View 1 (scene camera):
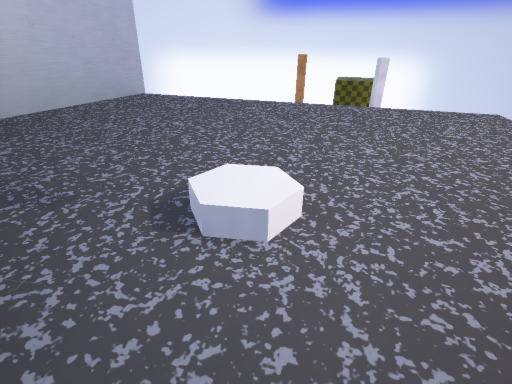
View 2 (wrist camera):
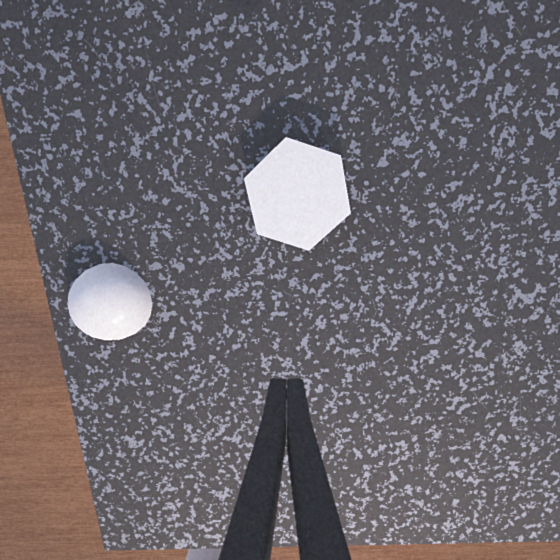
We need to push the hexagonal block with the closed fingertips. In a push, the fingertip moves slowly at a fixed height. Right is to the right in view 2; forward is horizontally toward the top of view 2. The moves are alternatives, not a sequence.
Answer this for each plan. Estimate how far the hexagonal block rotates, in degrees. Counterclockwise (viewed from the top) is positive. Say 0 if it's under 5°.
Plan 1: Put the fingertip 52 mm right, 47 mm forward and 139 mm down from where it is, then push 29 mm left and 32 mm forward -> 0
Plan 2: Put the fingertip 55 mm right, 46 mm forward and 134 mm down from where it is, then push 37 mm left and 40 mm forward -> 0
